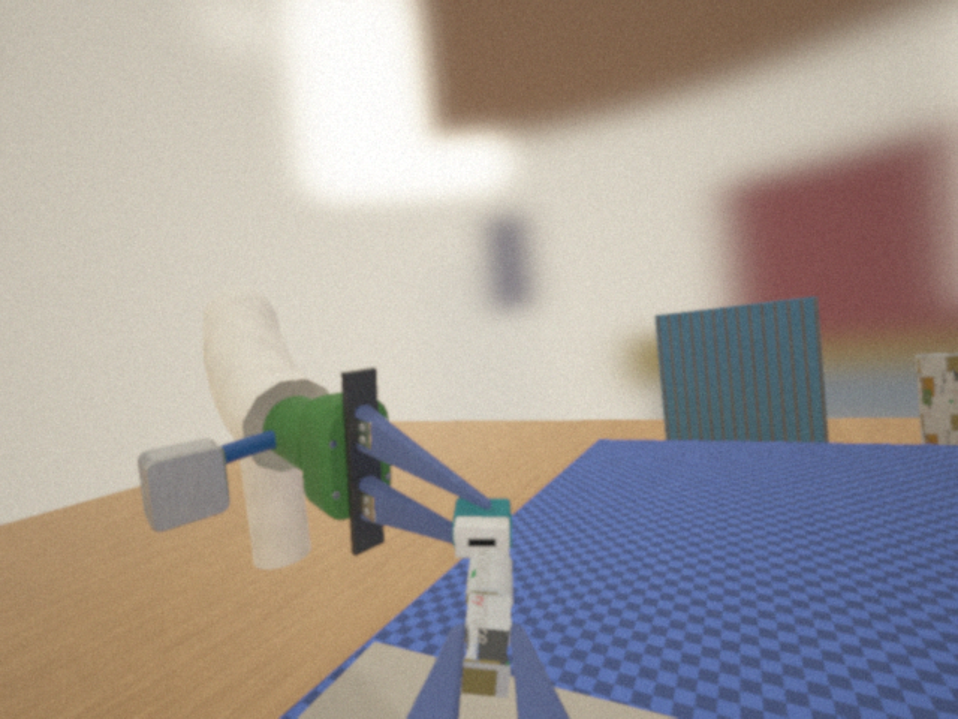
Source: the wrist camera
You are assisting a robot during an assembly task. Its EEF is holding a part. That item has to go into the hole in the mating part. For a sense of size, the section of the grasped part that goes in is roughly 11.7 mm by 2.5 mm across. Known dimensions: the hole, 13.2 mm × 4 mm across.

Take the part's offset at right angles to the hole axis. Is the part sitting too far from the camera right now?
No
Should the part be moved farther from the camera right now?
Yes
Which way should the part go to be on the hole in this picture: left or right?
left
